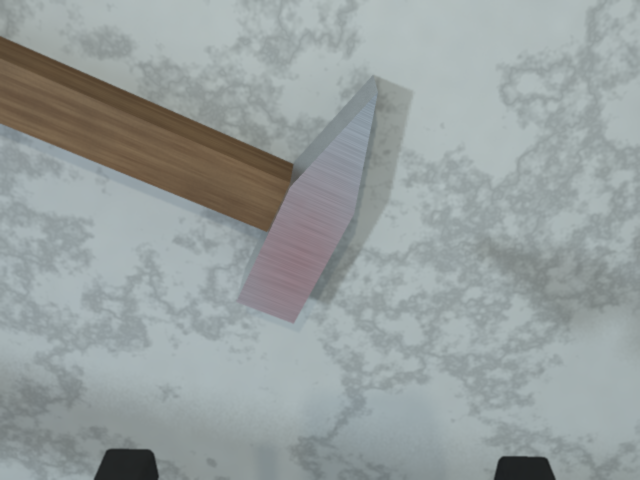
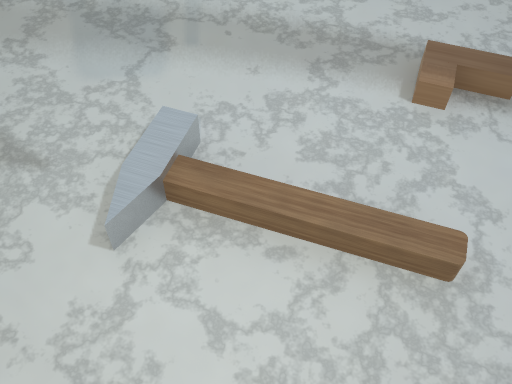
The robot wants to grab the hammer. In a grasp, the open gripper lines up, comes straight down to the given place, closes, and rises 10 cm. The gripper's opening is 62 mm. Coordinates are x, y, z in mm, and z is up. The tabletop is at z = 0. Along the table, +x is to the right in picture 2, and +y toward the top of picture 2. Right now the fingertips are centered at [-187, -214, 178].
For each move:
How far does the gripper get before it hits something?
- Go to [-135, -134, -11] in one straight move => About 166 mm
